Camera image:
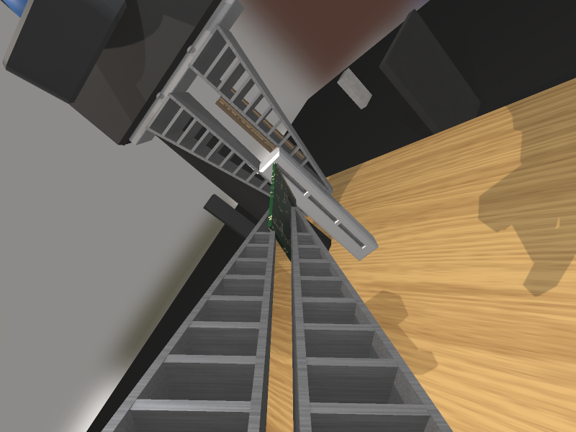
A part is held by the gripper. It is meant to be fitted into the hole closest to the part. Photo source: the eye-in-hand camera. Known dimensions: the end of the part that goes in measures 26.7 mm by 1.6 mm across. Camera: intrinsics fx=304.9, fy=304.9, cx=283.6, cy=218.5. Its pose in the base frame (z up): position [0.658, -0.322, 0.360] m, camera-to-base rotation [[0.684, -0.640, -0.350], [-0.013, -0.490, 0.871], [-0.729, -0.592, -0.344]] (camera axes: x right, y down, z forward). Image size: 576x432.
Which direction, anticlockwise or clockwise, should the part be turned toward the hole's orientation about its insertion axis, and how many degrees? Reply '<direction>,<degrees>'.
anticlockwise,18

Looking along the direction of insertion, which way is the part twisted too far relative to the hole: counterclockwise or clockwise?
clockwise

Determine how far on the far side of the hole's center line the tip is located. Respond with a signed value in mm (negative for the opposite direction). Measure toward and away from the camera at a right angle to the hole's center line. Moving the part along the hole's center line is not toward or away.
-6

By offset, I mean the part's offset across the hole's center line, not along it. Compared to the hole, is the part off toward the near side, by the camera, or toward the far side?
Toward the near side, 6 mm.

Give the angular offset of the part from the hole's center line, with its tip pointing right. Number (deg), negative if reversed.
+2

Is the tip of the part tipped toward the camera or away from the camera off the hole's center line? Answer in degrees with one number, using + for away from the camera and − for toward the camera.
-1

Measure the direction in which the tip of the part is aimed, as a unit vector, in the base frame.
[0.04, 1.00, 0.02]

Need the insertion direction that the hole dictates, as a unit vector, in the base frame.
[0.00, 1.00, 0.02]

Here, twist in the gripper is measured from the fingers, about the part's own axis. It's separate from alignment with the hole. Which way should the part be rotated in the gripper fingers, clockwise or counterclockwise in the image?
Clockwise

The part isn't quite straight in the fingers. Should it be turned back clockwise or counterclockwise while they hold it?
It should be turned back clockwise, 28 degrees.
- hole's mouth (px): (291, 179)
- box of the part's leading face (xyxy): [272, 162, 296, 200]
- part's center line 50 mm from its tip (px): (285, 228)
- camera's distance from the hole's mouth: 19.9 cm
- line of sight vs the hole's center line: 23°
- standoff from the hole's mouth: 17 mm
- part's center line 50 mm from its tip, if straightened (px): (288, 225)
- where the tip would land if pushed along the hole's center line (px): (284, 171)
